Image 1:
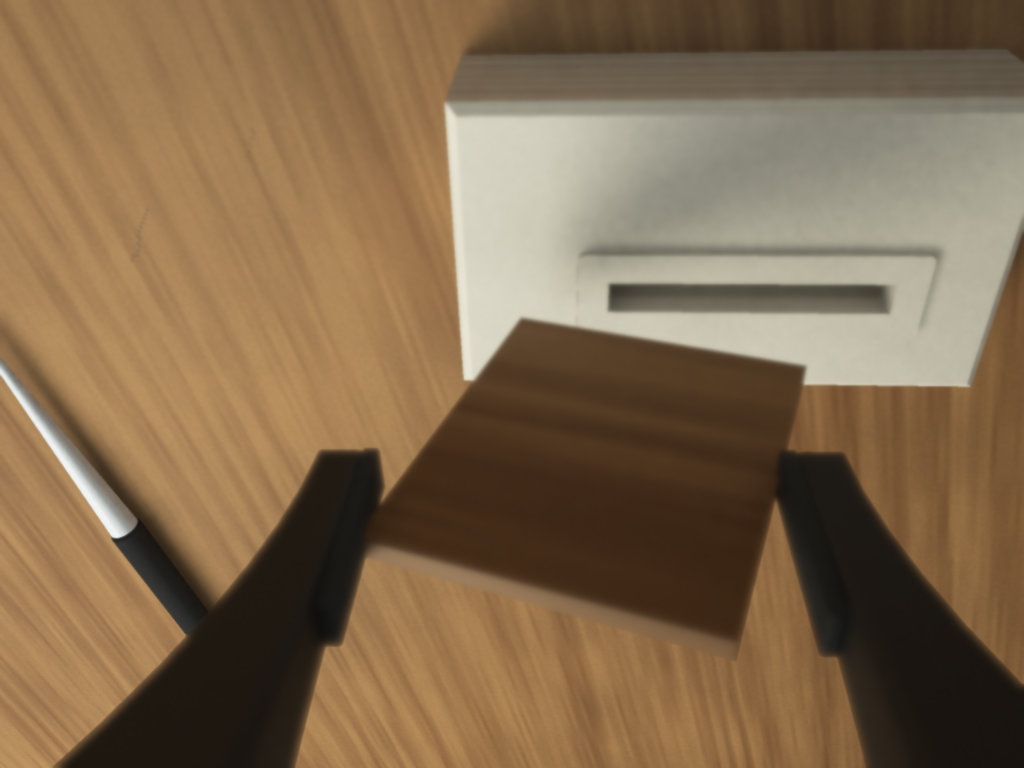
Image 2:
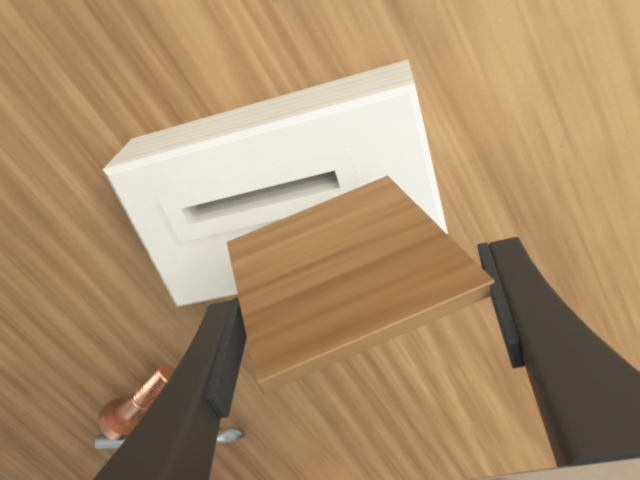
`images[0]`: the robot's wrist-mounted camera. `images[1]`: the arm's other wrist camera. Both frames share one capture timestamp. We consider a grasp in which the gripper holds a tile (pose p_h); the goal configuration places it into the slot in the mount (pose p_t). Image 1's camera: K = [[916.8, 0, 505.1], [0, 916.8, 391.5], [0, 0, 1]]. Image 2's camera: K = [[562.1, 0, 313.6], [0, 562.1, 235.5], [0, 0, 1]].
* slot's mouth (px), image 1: (749, 298)
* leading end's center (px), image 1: (656, 348)
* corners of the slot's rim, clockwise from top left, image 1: (608, 283), (897, 284), (890, 314), (607, 312)
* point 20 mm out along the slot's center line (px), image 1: (772, 375)
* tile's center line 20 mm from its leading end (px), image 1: (614, 431)
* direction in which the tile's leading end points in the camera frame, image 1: [0.38, -0.55, 0.75]
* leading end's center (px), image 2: (309, 213)
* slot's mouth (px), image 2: (258, 198)
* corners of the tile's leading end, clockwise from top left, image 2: (226, 241), (387, 174), (390, 185), (230, 251)
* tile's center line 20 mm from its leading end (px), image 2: (332, 253)
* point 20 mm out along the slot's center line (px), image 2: (244, 239)
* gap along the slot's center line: 14 mm
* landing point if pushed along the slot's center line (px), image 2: (314, 185)
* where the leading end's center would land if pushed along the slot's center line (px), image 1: (649, 296)
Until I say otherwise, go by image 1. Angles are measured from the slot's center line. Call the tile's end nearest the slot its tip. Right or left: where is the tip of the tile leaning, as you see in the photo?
right
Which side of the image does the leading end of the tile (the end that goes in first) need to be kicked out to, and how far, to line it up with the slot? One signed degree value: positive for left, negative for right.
18°
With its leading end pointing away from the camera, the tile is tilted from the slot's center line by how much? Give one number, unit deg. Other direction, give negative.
6
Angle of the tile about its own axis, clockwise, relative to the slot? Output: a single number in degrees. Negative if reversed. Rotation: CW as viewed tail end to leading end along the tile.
-1
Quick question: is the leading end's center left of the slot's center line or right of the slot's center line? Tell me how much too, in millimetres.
14 mm left
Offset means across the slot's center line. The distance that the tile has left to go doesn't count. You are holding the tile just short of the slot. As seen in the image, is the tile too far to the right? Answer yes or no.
No
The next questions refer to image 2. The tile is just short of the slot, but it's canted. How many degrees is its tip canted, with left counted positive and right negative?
+16°
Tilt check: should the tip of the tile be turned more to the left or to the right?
right
